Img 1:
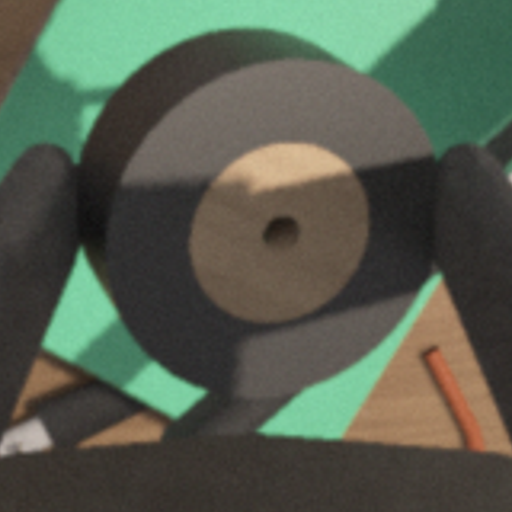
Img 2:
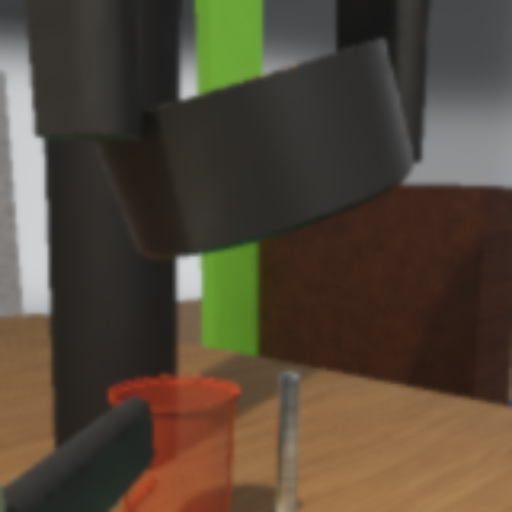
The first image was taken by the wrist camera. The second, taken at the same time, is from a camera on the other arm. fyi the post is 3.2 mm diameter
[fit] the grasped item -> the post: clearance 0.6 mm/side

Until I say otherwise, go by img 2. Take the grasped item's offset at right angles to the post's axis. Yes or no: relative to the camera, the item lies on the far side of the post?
No

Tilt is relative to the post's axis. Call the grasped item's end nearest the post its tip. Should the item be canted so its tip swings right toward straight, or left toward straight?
Left

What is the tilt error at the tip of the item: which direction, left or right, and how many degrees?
Right, 18°

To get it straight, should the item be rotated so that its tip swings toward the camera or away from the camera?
Toward the camera

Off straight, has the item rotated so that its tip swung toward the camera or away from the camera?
Away from the camera

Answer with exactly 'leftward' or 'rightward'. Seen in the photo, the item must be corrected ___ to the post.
rightward

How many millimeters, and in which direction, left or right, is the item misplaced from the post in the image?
2 mm, left

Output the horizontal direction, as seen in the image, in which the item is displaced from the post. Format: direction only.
left
